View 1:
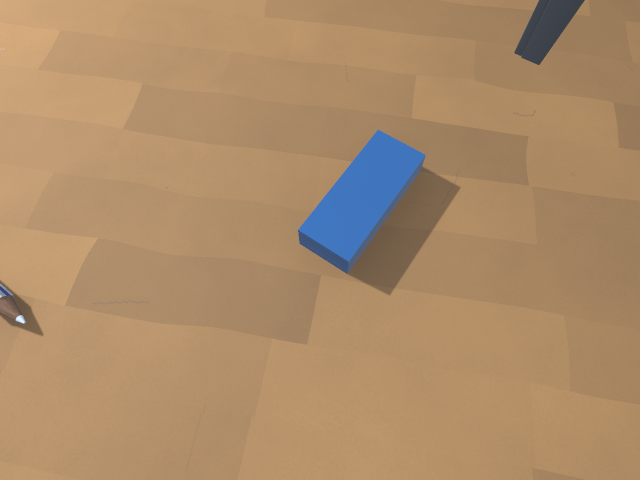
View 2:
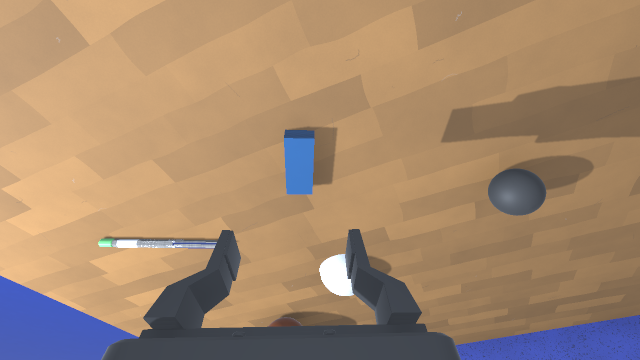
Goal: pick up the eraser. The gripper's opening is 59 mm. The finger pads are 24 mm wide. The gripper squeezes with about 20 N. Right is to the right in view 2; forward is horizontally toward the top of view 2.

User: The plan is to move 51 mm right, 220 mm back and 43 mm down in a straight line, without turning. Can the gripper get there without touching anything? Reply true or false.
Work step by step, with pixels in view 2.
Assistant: Path of the gripper's tip: [292, 243] to [348, 326]
Height above the table: 94 mm to 51 mm
Nothing is in the way.
Answer: true
